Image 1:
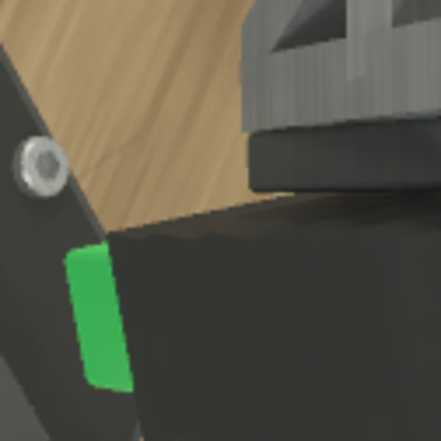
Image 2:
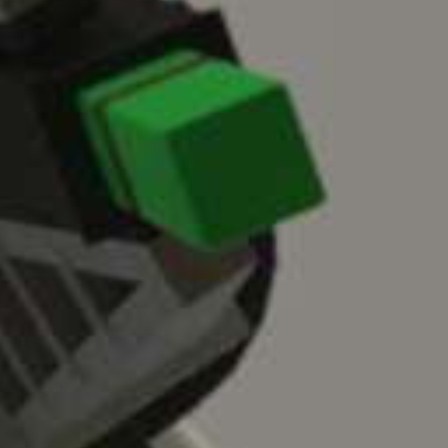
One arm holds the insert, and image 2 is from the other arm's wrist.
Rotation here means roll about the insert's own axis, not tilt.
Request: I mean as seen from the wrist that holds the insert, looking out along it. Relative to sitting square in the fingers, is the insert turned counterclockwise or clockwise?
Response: counterclockwise

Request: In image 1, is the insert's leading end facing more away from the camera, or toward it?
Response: away

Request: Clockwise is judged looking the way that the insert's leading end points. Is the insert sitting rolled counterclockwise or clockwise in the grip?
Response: counterclockwise
